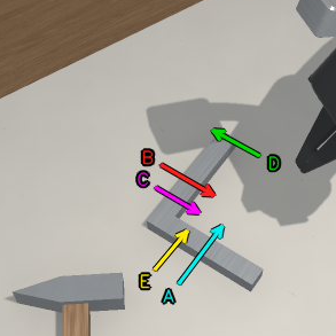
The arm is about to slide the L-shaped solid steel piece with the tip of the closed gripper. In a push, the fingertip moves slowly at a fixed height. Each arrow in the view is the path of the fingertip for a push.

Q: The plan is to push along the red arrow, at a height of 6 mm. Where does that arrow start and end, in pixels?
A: From [161, 165] to [212, 194]

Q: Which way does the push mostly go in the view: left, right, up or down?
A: right

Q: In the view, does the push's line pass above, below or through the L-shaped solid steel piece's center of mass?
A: Above it

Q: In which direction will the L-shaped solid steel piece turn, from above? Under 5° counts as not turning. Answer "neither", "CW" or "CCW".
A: CW
